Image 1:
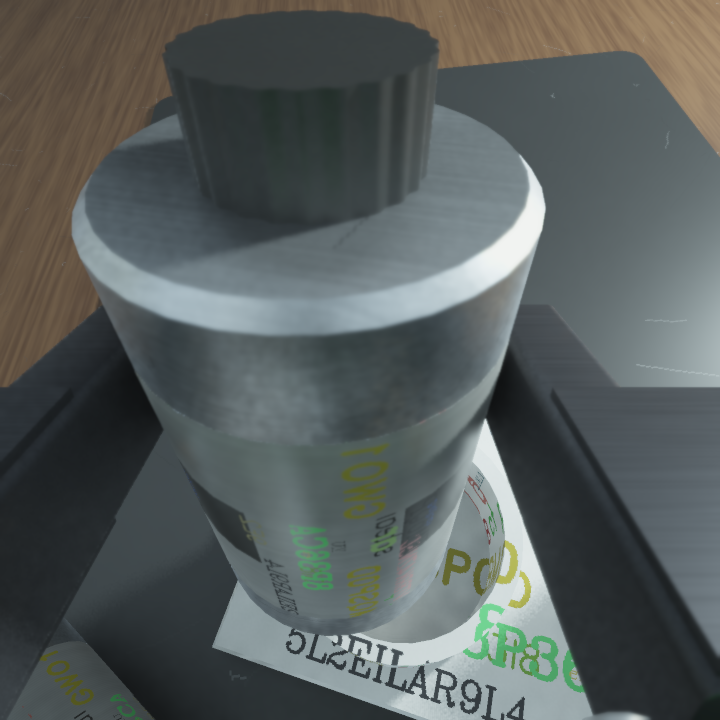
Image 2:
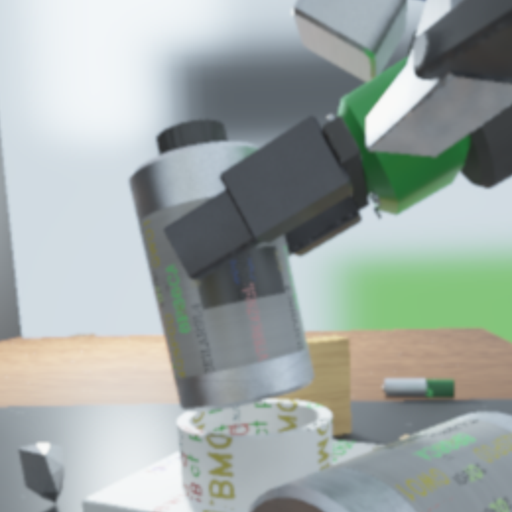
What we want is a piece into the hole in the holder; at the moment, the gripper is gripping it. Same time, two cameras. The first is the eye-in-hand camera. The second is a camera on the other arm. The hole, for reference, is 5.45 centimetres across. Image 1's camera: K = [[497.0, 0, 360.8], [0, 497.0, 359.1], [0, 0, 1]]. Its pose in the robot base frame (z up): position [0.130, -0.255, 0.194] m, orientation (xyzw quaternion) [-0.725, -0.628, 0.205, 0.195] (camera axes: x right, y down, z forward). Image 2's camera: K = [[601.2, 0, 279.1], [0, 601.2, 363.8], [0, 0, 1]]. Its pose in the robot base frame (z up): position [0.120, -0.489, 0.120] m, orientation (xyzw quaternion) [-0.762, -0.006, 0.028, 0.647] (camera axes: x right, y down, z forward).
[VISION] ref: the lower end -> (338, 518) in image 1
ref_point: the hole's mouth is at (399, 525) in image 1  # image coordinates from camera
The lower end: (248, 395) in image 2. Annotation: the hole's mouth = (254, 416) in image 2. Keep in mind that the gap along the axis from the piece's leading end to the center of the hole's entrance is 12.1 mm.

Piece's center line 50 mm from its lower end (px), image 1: (328, 385)
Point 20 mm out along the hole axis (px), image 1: (400, 502)
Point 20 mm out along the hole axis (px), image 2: (252, 368)
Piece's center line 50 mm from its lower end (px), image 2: (220, 267)
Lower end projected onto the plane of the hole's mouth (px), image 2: (249, 426)
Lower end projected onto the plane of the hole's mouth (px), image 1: (342, 531)
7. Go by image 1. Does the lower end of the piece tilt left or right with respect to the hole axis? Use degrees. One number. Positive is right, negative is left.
-3.0
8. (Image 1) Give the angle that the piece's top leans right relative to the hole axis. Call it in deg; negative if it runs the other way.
3.0
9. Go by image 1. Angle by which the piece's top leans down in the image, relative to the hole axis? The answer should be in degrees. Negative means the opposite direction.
-10.8
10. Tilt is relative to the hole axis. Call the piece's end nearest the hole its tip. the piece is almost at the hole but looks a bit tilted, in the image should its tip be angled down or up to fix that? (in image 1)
its tip should be angled up.
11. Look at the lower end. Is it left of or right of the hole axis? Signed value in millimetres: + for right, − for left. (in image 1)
-15.2
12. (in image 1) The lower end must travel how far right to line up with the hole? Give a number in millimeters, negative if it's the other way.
15.2
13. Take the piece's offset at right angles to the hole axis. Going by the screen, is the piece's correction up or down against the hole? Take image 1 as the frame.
The correction is up on the screen.
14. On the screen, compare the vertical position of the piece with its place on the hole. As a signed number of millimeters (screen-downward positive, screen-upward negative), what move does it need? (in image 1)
-1.4 mm
